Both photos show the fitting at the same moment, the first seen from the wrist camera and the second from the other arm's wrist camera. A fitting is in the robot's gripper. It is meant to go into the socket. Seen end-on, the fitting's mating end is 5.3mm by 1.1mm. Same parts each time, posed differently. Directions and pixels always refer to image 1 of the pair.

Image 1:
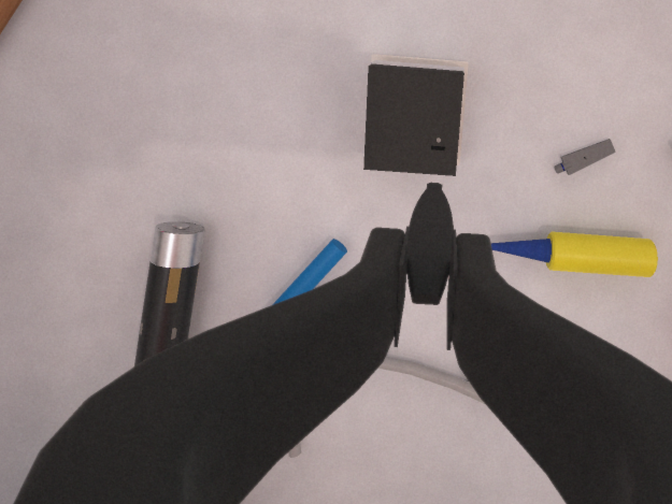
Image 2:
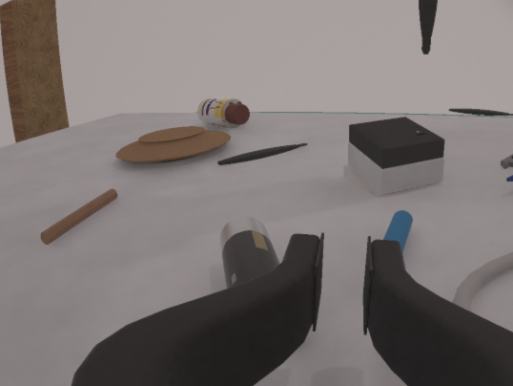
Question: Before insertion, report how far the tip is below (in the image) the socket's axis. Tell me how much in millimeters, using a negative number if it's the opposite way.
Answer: 1.1

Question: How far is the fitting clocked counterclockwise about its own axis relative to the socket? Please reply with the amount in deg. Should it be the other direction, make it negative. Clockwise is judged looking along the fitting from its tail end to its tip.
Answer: 0

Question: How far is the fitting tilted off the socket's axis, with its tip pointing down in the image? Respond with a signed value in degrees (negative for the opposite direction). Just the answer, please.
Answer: 0

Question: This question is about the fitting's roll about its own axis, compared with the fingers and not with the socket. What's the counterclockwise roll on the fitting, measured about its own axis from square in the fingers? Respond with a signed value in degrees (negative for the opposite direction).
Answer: 0

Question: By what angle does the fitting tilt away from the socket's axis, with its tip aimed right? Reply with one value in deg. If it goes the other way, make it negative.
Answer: 0

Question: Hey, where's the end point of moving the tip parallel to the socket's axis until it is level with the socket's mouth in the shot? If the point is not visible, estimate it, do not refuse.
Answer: (437, 150)

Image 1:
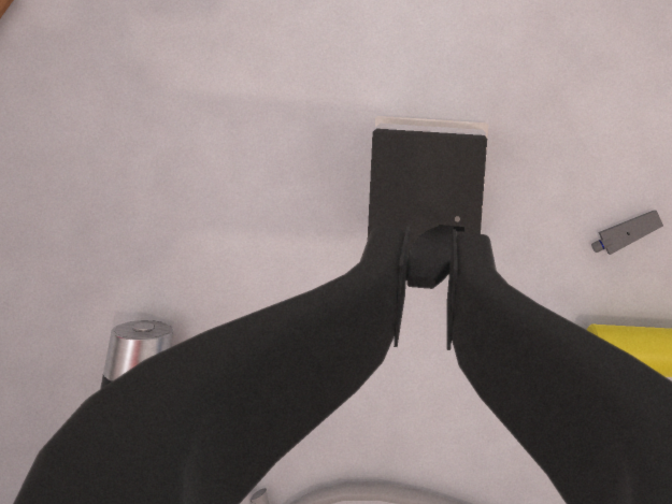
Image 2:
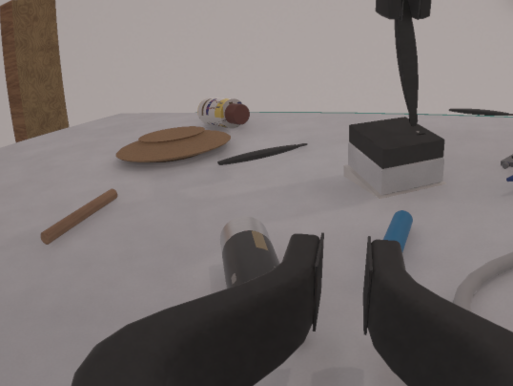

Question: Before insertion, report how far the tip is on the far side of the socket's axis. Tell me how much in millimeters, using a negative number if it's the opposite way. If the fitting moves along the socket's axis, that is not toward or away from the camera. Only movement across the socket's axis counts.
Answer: -2.7

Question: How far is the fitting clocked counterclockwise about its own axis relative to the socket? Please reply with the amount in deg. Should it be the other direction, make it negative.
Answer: -1

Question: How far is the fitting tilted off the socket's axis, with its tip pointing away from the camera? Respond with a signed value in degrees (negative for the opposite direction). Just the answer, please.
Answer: 8

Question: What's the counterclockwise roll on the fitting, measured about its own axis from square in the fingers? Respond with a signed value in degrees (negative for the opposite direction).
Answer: 0

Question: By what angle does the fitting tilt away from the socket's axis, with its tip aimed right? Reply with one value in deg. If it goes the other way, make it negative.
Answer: 4

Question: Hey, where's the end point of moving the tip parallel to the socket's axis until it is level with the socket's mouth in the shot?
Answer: (446, 222)

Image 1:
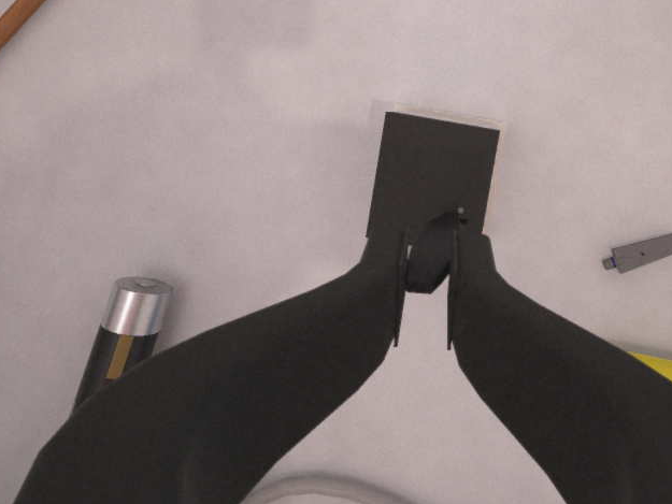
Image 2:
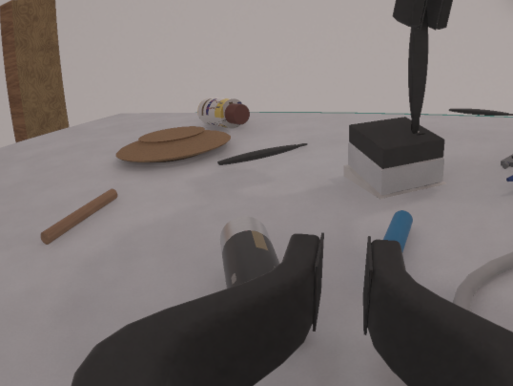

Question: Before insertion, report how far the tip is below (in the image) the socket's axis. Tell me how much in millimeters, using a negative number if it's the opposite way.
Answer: -2.9

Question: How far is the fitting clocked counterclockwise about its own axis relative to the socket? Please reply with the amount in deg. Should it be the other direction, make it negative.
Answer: 6

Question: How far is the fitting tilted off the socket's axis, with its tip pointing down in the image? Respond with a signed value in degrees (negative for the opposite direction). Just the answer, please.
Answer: 0

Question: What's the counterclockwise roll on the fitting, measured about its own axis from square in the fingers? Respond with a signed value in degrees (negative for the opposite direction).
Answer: 1

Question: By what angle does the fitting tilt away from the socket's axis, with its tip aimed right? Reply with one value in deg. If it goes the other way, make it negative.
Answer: 0

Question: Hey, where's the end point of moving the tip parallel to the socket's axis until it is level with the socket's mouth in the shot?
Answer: (451, 212)

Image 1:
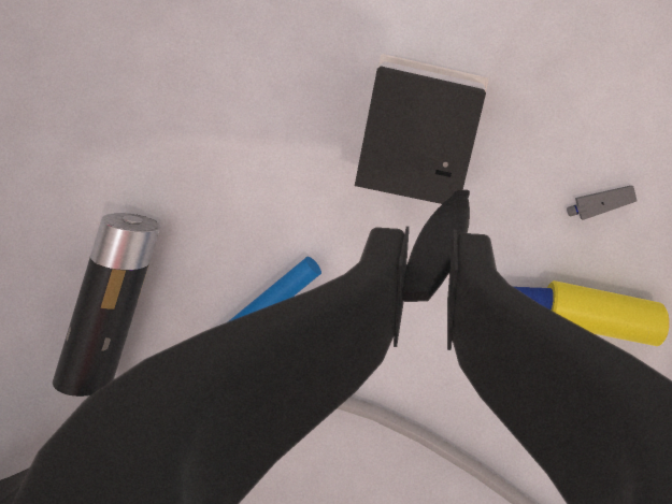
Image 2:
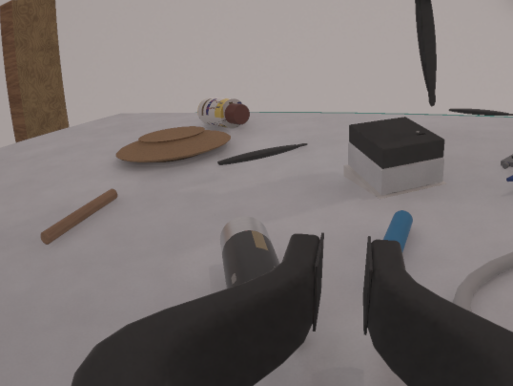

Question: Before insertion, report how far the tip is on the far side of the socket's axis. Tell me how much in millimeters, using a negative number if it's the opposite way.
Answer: 1.7

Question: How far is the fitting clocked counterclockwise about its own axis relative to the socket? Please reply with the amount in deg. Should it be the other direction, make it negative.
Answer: 18

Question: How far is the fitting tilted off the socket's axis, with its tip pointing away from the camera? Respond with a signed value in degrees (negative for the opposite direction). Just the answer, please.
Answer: 3

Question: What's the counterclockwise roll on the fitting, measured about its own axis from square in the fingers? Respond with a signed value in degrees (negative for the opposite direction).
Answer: 10

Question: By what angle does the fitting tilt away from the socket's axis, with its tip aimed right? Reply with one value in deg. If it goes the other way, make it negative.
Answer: 9

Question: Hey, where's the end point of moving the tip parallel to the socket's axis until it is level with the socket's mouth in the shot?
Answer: (461, 177)

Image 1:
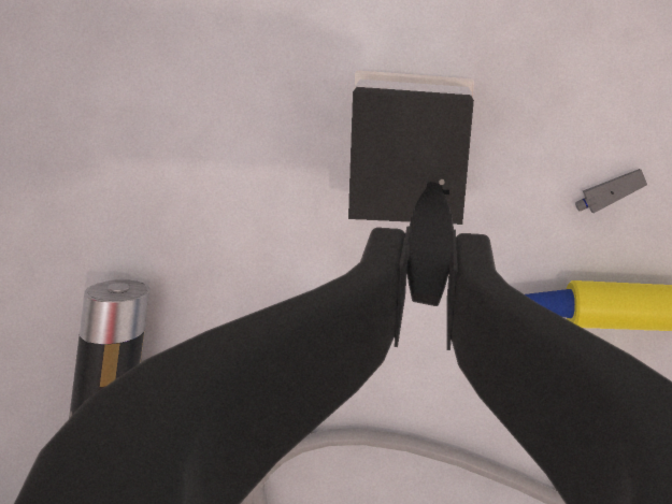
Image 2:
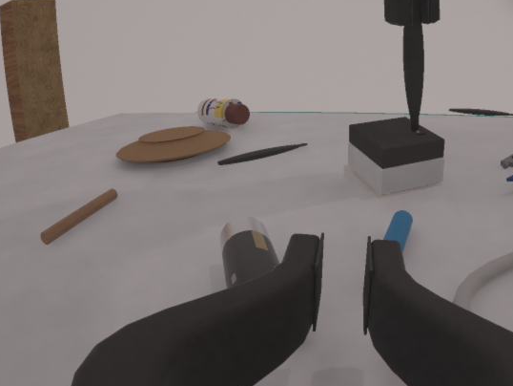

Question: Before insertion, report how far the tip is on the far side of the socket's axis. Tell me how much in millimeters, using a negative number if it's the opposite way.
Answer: -3.7

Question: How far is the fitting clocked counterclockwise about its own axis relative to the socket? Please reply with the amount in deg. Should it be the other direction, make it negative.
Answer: -9

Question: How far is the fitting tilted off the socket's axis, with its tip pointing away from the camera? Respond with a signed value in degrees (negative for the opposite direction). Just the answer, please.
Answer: 2

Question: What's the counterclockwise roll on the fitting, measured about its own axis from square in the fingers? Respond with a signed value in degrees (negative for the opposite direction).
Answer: -9

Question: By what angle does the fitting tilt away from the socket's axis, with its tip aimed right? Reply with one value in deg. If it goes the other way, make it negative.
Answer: 3

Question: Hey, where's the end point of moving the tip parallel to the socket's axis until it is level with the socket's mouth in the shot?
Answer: (434, 182)
